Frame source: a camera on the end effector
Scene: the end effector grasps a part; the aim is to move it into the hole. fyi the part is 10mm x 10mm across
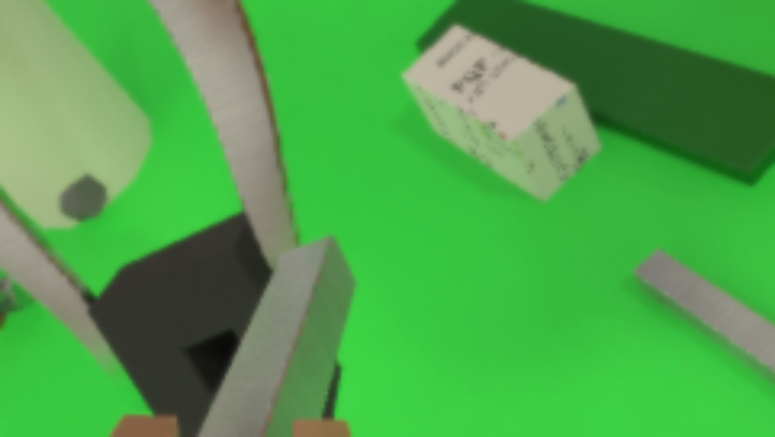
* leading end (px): (319, 270)
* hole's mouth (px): (221, 362)
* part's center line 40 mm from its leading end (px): (276, 388)
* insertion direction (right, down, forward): [0.07, -0.45, 0.89]
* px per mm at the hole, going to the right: 5.1
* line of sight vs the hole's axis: 29°
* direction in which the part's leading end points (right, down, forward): [0.12, -0.47, 0.88]
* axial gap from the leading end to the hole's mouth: 17 mm
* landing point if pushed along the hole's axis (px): (327, 236)

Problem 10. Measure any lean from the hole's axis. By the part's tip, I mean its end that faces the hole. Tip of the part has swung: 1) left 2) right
2

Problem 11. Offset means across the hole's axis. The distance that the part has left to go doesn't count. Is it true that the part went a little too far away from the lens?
No

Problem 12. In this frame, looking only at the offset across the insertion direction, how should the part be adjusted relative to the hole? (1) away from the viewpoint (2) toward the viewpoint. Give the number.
1

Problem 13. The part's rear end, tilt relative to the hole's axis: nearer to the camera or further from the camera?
further

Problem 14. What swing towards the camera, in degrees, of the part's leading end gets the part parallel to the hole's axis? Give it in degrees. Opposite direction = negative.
-2
